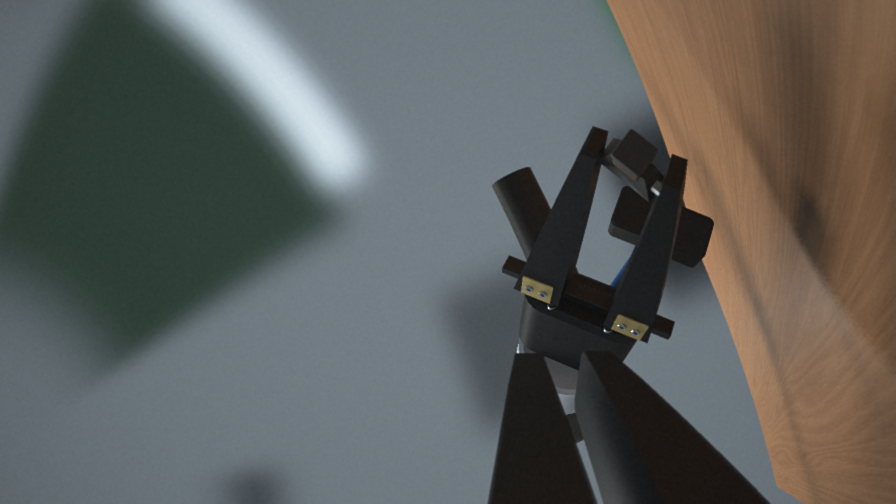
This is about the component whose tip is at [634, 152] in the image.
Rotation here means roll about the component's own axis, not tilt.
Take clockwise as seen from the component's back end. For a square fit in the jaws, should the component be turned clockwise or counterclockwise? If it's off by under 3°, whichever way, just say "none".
Clockwise
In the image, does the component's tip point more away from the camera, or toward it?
Toward
